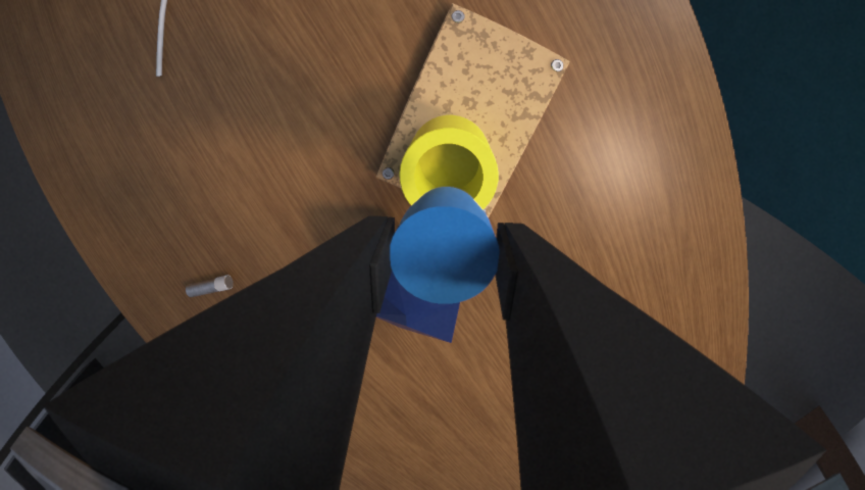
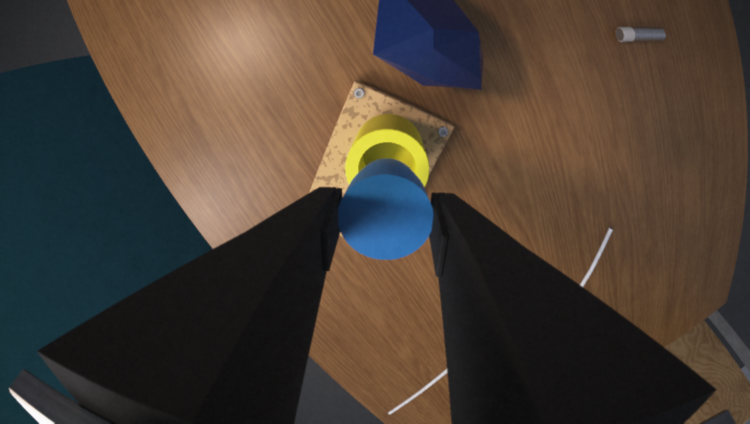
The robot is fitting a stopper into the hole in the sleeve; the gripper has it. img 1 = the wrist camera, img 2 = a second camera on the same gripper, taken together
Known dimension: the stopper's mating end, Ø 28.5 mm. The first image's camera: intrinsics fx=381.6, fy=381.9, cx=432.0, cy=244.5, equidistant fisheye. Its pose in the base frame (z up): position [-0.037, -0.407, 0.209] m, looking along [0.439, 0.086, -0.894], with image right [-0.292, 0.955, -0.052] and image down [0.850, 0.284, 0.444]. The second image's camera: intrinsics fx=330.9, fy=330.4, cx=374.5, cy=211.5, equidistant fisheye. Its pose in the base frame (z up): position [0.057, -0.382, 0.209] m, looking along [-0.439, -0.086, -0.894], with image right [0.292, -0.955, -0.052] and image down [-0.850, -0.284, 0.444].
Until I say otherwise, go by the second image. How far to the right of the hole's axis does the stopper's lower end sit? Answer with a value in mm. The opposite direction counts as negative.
0
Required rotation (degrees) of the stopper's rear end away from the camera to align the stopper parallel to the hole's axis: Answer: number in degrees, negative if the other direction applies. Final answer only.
0
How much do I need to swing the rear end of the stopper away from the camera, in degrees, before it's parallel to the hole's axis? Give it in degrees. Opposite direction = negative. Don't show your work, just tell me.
0
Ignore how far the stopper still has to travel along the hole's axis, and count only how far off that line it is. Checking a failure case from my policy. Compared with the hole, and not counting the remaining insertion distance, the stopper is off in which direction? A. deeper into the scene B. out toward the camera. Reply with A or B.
B
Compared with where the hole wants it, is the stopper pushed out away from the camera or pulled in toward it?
Pulled in
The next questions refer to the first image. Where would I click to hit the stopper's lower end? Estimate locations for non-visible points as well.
(446, 219)
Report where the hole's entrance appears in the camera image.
(448, 177)
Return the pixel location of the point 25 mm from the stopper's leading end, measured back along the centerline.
(444, 254)
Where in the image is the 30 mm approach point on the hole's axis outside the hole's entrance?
(447, 201)
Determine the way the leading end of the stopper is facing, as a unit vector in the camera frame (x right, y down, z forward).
[0.05, -0.44, 0.89]
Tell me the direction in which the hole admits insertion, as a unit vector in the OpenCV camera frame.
[0.05, -0.44, 0.89]
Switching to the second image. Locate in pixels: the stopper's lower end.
(387, 187)
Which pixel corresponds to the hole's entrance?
(387, 170)
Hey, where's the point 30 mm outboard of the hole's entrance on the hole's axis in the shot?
(386, 195)
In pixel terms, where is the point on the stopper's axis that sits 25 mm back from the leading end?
(385, 216)
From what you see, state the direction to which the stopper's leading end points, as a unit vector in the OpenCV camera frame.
[0.05, -0.44, 0.89]
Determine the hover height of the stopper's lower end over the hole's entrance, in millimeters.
34 mm
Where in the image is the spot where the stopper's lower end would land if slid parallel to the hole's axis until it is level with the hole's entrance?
(388, 160)
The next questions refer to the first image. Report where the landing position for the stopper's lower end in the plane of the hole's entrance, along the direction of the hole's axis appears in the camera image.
(447, 188)
